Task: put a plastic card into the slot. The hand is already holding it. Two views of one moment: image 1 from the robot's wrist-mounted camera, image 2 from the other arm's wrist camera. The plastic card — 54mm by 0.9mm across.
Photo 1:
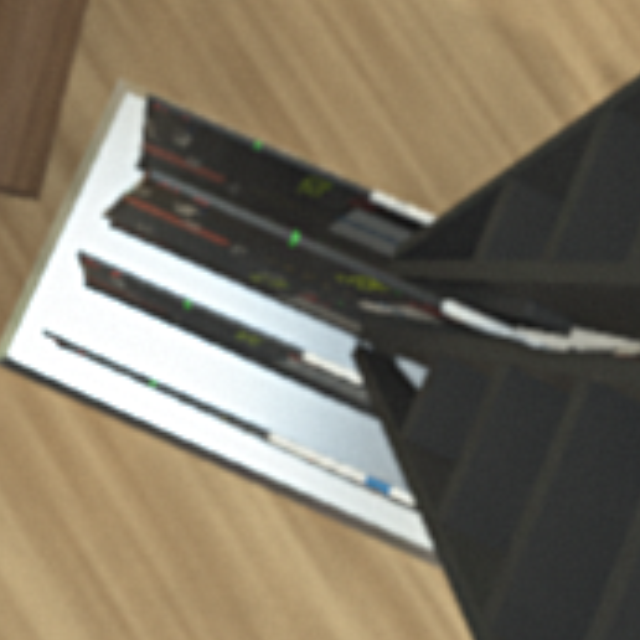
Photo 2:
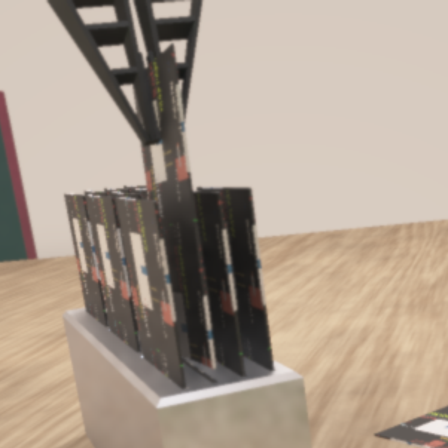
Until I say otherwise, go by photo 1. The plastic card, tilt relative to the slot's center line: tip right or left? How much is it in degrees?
3 deg left
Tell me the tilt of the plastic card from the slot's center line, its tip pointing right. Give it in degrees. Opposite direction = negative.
-3
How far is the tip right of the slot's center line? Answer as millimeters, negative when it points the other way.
-1.6
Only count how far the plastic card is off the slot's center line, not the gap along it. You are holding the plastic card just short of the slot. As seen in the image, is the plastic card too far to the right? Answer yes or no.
No
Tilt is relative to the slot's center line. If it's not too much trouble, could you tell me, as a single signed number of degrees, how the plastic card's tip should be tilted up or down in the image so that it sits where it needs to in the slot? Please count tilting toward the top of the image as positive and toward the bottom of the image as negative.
-4°
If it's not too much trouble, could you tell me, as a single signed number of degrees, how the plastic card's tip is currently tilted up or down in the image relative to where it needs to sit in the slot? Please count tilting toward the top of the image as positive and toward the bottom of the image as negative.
+4°
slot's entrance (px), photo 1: [297, 304]
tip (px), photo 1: [287, 298]
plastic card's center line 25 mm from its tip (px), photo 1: [321, 301]
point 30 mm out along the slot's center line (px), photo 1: [327, 292]
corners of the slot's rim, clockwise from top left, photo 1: [119, 219], [484, 382], [480, 391], [115, 229]
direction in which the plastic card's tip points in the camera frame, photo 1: [0.00, 0.09, 1.00]
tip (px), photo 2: [190, 359]
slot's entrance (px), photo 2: [190, 365]
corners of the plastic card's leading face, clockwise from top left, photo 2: [170, 352], [173, 351], [214, 368], [211, 368]
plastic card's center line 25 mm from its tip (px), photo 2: [179, 277]
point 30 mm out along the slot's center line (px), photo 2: [175, 268]
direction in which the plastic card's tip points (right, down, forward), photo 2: [0.11, 0.97, 0.23]
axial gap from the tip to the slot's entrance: 2.2 mm
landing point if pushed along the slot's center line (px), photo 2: [191, 366]
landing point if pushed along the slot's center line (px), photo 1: [285, 298]
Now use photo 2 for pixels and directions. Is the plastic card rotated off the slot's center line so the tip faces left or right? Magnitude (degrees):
1 deg left
